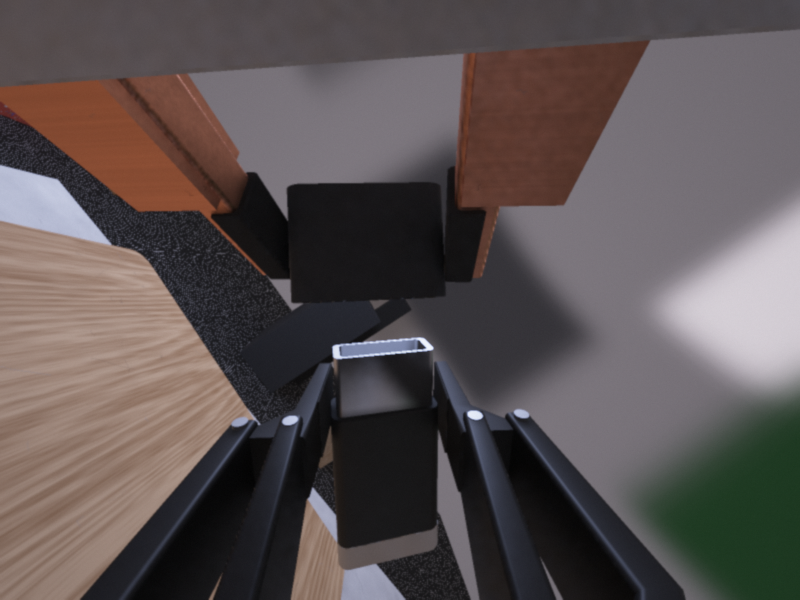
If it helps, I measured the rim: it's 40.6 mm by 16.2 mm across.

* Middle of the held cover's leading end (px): (370, 300)
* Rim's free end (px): (382, 347)
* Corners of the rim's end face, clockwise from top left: (332, 345), (422, 337), (434, 349), (333, 359)
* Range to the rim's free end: 13.5 cm
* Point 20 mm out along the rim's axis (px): (381, 300)
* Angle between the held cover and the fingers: 65°
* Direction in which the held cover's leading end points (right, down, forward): [0.04, 1.00, -0.01]
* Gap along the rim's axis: 25.4 mm
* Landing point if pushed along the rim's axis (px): (372, 373)
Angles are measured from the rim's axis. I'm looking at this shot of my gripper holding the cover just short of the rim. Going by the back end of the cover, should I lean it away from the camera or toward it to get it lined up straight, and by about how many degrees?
Toward the camera, 12°
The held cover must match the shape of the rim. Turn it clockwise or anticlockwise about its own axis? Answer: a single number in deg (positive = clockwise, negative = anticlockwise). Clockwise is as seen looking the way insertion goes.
-8
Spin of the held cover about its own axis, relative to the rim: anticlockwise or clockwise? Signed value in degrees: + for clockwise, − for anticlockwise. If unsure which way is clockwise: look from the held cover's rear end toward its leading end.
8
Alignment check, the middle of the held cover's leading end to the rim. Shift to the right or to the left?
Right
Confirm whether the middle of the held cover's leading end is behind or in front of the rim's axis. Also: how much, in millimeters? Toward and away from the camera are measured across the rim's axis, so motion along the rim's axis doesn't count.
26.2 mm in front
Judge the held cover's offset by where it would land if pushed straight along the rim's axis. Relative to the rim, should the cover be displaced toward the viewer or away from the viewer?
Away from the viewer
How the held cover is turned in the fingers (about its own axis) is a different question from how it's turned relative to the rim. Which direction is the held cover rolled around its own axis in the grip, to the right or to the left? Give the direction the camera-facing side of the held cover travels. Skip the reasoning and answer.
Right
